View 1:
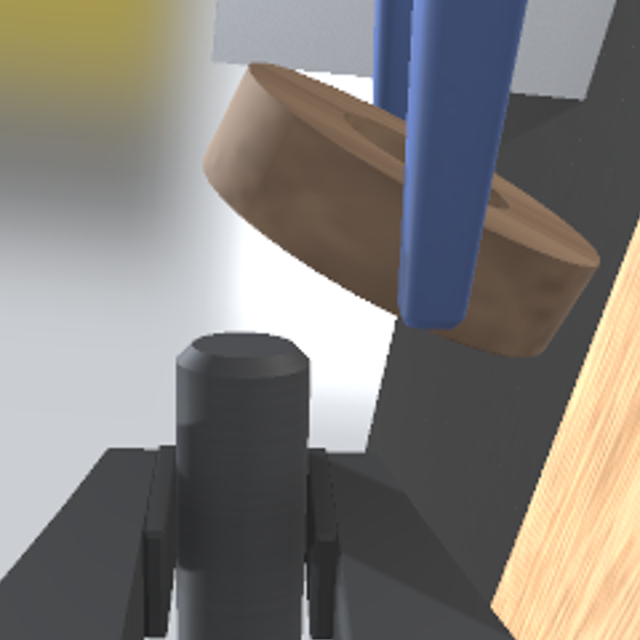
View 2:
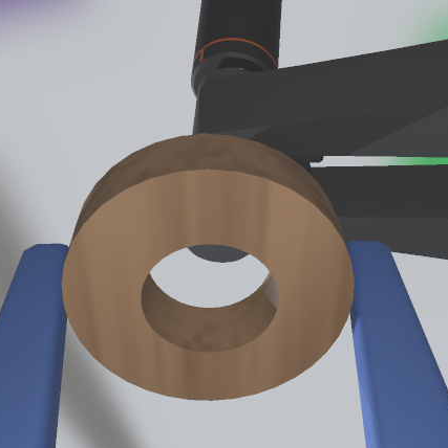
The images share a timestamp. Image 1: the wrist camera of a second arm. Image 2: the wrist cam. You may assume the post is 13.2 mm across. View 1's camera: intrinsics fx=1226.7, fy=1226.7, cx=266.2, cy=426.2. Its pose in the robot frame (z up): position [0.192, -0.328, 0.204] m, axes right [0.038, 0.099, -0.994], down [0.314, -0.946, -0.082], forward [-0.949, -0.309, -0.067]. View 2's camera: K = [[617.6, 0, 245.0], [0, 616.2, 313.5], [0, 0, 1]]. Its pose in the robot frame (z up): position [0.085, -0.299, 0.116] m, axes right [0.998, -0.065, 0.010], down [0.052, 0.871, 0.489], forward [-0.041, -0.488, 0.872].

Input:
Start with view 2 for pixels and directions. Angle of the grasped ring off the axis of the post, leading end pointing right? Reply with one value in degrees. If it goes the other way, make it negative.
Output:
-4
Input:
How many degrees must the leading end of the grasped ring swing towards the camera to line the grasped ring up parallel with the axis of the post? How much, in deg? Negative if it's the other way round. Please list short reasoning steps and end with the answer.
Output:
If it were straight, the grasped ring would be seen about 60° from end-on
It's seen about 34° from end-on
Its back end leans 60 - 34 = 26° closer to the camera, so its leading end points farther from the camera
Answer: 26
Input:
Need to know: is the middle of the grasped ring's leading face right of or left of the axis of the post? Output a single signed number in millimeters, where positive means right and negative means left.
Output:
-1.2
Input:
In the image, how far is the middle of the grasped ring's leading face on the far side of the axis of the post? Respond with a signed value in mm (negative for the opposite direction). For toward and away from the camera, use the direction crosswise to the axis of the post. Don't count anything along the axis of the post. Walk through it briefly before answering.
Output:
View 2: leading end at [209, 259], post at [218, 247]
View 1: leading end at [375, 251], post at [244, 344]
Let g be the gap along the axis, d the offset away from view 2's camera, and s the offset to the right in view 2
s ≈ -1.2 mm
In view 2 it looks 1.8 mm out along the axis: 0.86 g + 0.51 d = 1.8
In view 1 it looks 12.4 mm across the axis (right is positive): -1.0 d - 0.09 s = 12.4
Solving: g = 9.4 mm, d = -12.3 mm
Answer: -12.3
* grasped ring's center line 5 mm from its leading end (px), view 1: [401, 205]
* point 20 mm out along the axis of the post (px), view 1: [247, 134]
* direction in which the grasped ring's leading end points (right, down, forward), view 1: [-0.46, 0.81, 0.37]
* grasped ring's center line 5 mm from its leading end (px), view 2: [209, 280]
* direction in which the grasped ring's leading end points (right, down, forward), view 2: [-0.05, -0.63, 0.77]
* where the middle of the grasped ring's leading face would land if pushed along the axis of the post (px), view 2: [215, 203]
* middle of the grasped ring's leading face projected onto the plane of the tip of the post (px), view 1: [370, 346]
